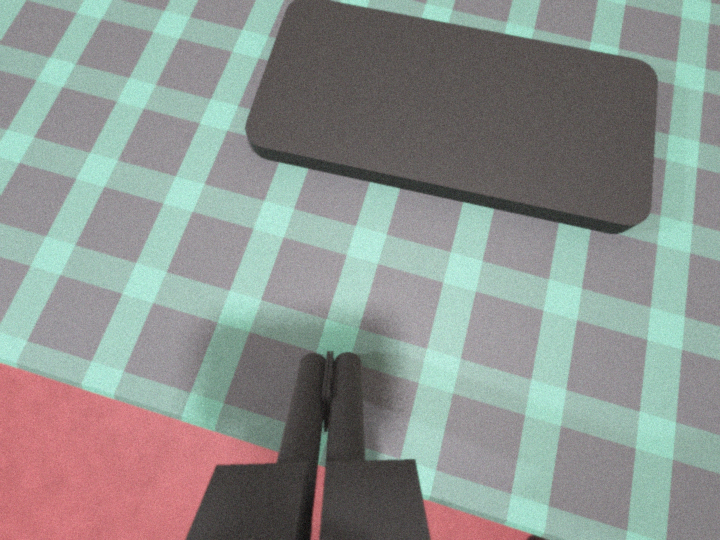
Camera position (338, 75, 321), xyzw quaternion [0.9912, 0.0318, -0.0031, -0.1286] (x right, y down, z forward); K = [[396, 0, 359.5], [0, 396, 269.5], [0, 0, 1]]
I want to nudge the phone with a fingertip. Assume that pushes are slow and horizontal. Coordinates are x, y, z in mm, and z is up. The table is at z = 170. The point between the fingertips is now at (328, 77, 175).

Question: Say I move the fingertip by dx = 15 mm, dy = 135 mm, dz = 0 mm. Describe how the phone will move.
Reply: It slides, and turns clockwise by about 35° (seen from above).
